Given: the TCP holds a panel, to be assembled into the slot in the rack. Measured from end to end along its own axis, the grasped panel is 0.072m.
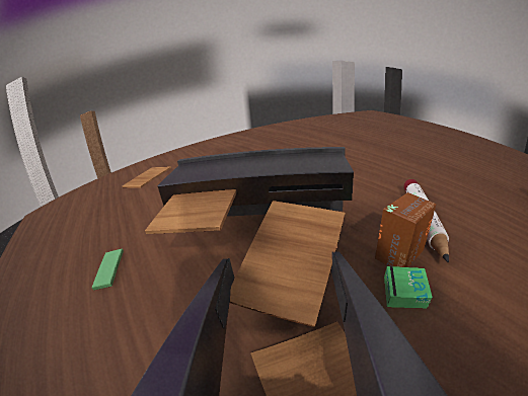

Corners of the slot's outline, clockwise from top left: (268, 187), (342, 184), (342, 188), (269, 191)
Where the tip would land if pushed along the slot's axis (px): (307, 200)
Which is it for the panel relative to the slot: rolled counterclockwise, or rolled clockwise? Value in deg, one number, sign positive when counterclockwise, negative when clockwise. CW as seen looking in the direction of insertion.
0
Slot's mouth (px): (306, 187)
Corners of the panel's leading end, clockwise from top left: (272, 200), (345, 212), (344, 215), (273, 203)
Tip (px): (307, 207)
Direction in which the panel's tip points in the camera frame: [0.29, -0.77, 0.57]
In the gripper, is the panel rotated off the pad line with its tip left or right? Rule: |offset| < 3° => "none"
Right
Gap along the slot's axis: 9.1 mm
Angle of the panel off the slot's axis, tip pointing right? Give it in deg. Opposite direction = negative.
+20
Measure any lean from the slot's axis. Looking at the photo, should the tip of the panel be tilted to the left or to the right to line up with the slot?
To the left.
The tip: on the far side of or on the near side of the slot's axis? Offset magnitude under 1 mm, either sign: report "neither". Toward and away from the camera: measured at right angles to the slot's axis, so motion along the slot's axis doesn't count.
Far side
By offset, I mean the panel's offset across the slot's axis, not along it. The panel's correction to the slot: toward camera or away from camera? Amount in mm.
Toward camera, 9.5 mm.
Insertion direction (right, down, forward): [-0.02, -0.57, 0.82]
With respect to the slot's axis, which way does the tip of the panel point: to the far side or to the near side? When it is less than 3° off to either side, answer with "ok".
Near side
